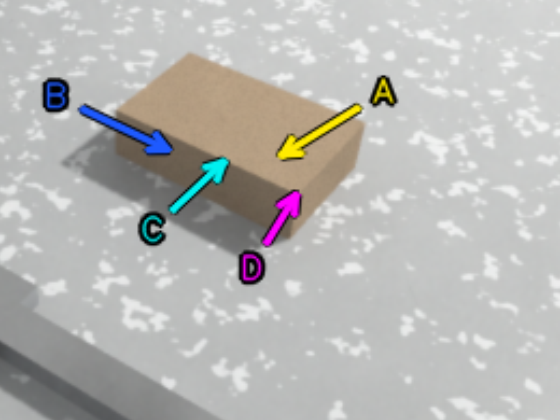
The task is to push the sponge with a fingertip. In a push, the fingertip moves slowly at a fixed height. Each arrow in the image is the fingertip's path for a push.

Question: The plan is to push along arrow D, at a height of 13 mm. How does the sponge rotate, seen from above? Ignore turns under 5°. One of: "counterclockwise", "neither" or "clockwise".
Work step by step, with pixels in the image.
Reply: The push goes from (266, 242) to (296, 195).
In the image, it goes mostly up.
The center of mass is at (235, 138).
The push's line passes right of the center of mass.
Pushing up, right of the center of mass, turns it counterclockwise.
Answer: counterclockwise
